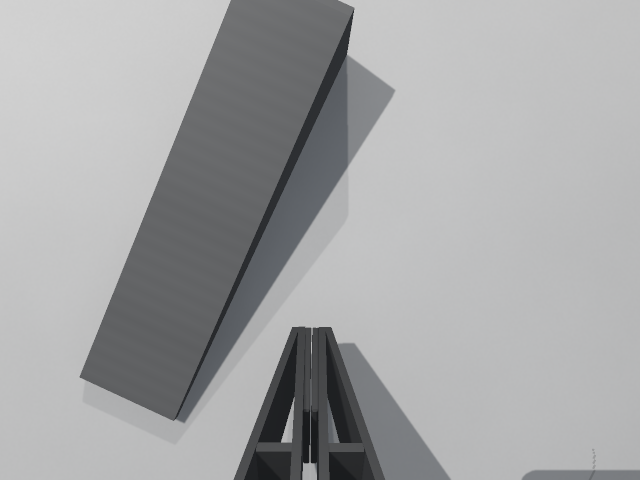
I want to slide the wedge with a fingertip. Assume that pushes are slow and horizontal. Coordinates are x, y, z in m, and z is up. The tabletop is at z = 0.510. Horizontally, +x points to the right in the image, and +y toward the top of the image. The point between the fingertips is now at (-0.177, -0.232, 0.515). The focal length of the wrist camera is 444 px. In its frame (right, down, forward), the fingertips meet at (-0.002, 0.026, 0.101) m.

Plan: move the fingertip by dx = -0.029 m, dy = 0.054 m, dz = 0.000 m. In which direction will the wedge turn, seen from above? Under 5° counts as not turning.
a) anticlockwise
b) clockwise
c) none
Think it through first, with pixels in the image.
The push goes from (311, 353) to (189, 119).
In the image, it goes mostly up.
The center of mass is at (236, 158).
The push's line passes left of the center of mass.
Pushing up, left of the center of mass, turns it clockwise.
Answer: b
